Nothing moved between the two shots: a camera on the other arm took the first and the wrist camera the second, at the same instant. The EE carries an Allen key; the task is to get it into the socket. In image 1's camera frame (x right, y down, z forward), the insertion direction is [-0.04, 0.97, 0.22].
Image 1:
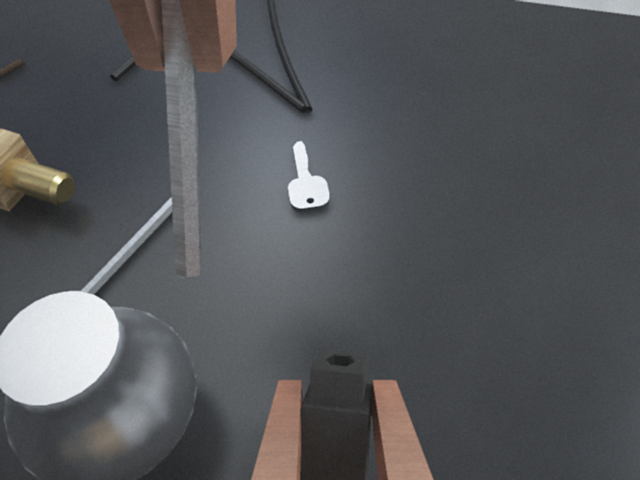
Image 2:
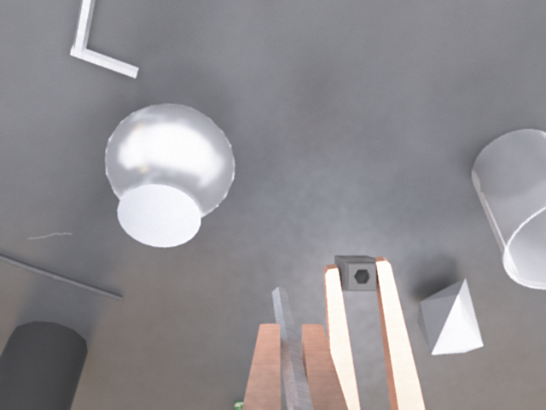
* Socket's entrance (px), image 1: (340, 359)
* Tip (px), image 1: (188, 273)
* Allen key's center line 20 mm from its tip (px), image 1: (185, 179)
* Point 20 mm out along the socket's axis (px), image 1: (344, 267)
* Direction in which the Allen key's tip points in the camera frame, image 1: [-0.06, 0.91, 0.40]
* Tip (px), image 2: (279, 294)
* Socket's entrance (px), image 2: (362, 276)
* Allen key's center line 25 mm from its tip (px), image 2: (284, 321)
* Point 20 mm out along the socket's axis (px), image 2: (372, 282)
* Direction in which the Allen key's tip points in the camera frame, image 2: [-0.04, -0.14, 0.99]
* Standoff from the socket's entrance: 0.017 m
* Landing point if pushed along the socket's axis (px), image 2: (279, 288)
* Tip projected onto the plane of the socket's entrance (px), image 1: (190, 353)
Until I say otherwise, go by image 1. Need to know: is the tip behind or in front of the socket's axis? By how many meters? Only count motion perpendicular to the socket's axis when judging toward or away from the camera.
0.003 m behind
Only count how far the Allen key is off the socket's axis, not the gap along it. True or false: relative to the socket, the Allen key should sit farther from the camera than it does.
False
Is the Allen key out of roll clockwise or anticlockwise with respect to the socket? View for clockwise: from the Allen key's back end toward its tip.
Clockwise
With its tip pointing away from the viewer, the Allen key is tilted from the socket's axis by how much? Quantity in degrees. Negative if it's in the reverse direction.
11
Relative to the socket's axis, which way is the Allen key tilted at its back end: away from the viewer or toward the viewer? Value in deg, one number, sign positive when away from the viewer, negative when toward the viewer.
-11
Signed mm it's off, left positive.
31 mm
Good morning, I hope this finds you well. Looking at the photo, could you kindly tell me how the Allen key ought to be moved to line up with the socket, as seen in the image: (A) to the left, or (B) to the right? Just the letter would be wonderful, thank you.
B
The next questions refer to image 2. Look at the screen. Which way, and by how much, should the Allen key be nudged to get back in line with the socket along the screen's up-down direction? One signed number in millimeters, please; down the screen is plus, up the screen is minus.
-4 mm
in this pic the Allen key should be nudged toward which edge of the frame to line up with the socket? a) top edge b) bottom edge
a
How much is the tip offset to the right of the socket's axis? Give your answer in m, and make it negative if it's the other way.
-0.031
